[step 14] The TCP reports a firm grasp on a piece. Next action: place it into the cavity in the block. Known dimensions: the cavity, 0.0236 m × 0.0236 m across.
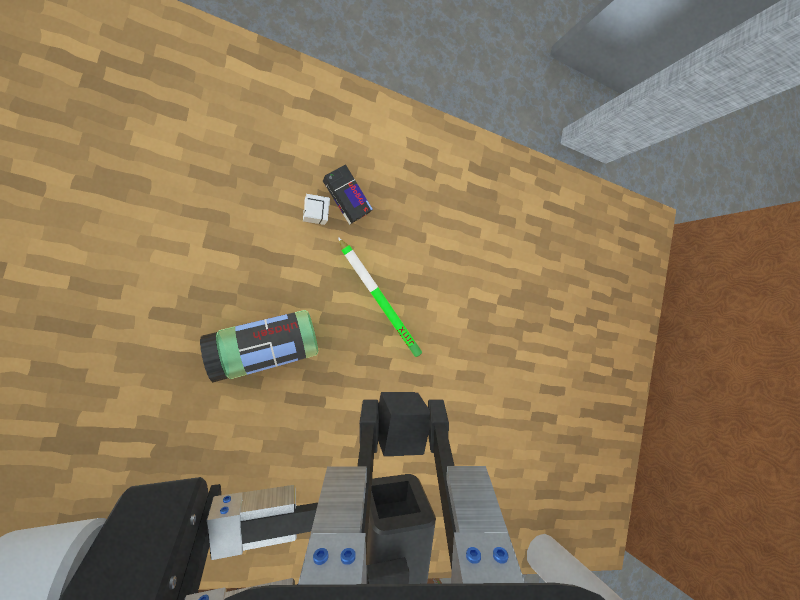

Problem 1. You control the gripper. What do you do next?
Swing the piece's tail end 5° left, pivoting on its leading end. Move the piece 1 mm right and 3 mm towards the camera. Then guide it straight in.
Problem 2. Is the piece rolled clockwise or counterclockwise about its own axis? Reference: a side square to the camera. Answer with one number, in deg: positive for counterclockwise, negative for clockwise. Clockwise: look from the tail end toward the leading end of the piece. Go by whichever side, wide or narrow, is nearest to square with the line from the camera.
23
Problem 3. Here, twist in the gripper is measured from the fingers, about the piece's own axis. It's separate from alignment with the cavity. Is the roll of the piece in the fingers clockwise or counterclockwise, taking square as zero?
counterclockwise
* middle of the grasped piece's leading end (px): (398, 443)
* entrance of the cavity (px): (394, 498)
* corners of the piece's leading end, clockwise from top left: (375, 431), (410, 430), (422, 454), (384, 456)
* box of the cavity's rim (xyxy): [370, 480, 421, 518]
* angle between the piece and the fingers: 92°
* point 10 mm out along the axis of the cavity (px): (396, 483)
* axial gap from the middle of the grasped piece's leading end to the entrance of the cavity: 34 mm
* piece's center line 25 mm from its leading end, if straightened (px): (402, 402)
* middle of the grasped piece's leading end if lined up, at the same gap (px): (399, 447)
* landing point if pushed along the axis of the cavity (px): (393, 493)
